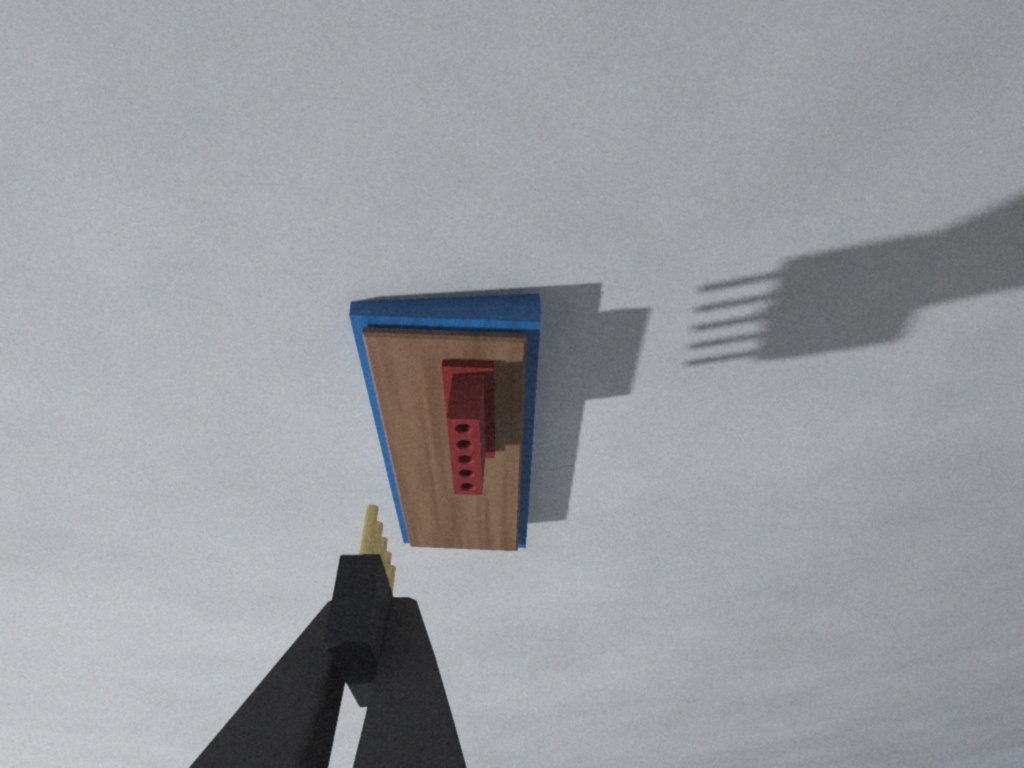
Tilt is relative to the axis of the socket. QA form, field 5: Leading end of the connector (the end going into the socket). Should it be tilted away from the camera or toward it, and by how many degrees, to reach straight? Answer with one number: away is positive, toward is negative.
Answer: -3.1°
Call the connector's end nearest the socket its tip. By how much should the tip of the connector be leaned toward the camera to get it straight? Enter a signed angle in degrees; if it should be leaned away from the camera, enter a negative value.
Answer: 3.1°
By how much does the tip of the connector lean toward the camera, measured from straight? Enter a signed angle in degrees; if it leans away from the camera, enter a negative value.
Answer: -3.1°
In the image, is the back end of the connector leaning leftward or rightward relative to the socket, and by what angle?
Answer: Rightward, 2.4°
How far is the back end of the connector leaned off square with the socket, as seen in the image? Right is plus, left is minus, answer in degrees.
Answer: 2.4°
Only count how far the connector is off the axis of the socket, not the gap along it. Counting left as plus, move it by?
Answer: -13 mm
